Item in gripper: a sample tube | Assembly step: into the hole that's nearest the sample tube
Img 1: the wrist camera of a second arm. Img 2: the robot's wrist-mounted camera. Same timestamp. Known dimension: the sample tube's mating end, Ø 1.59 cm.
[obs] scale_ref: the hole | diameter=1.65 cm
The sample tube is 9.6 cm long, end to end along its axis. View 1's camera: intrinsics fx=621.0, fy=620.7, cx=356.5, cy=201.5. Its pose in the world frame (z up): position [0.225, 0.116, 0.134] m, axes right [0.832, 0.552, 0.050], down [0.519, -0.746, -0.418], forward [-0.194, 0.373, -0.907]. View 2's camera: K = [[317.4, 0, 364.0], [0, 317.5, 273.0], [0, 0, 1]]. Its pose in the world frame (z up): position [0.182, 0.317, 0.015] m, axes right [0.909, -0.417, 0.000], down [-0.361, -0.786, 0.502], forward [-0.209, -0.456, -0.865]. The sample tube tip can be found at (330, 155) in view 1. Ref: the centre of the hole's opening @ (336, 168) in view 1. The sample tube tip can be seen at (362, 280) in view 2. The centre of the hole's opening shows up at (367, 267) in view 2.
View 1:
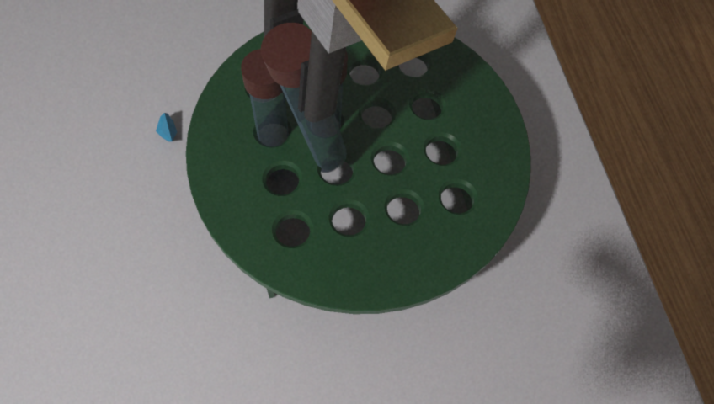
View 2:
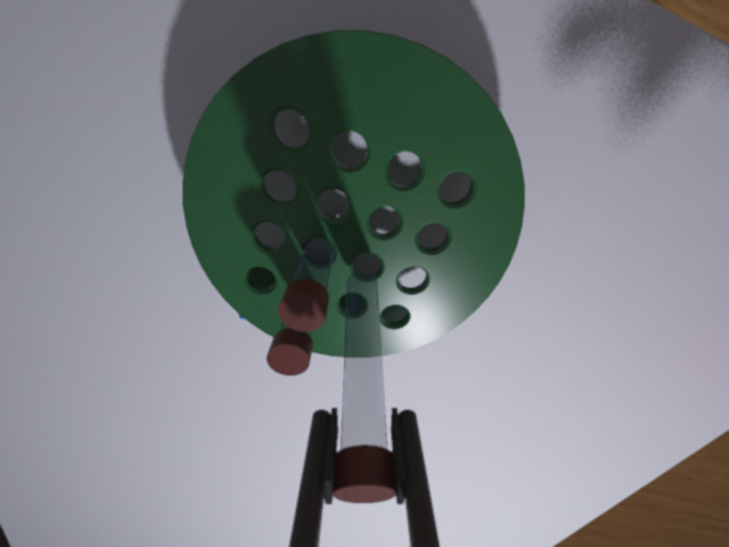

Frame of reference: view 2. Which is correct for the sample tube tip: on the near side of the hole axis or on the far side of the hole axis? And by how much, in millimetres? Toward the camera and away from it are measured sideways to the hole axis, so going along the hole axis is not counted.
Far side, 2.2 mm

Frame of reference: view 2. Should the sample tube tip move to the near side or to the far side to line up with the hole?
Near side

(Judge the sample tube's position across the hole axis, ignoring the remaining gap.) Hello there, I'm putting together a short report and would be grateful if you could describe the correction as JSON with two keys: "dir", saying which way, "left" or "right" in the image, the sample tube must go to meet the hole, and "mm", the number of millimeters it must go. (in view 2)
{"dir": "right", "mm": 2.7}

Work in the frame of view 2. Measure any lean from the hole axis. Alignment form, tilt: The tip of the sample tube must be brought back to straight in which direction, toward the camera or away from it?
The tip must be brought back 11.1° away from the camera.
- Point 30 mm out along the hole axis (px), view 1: (338, 137)
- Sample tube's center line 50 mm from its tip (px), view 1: (312, 108)
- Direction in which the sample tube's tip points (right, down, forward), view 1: [0.11, 0.31, 0.94]
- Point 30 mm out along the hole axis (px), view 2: (367, 298)
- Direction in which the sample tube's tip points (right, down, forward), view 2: [-0.01, -0.66, 0.75]
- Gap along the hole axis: 10.8 mm
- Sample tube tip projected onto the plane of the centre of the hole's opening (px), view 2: (362, 270)
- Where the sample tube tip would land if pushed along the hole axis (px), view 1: (330, 166)

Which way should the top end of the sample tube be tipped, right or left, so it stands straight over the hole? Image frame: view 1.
It should be tipped right.

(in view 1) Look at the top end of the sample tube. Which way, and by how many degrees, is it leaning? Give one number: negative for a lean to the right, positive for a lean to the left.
+8.9°
